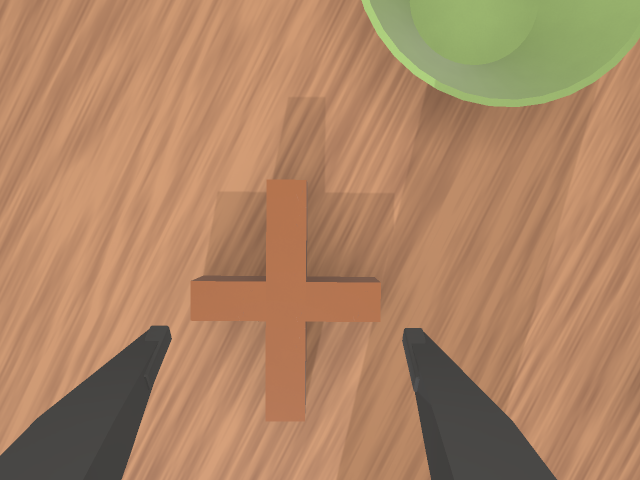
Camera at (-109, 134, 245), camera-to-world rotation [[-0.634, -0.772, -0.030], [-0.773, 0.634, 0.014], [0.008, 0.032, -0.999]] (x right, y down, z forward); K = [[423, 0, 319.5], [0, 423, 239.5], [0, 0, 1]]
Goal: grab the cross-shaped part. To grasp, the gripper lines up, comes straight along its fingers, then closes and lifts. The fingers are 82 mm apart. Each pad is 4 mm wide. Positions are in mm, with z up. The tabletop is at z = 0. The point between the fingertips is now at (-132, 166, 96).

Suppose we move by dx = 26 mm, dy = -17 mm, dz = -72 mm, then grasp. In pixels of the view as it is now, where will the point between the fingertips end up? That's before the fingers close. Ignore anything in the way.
(289, 239)

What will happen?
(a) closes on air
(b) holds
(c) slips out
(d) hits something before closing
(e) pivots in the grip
b

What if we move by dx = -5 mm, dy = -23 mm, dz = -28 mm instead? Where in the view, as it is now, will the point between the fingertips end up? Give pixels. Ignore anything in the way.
(342, 290)

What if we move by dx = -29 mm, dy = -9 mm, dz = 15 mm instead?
(361, 397)

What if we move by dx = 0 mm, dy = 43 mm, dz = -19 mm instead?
(206, 389)

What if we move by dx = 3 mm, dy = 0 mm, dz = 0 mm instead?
(281, 325)

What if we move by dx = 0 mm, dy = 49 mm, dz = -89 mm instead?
(231, 348)

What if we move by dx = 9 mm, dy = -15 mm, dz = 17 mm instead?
(303, 294)

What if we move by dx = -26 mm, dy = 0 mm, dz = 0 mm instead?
(334, 390)

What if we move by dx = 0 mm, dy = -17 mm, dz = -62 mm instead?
(321, 280)
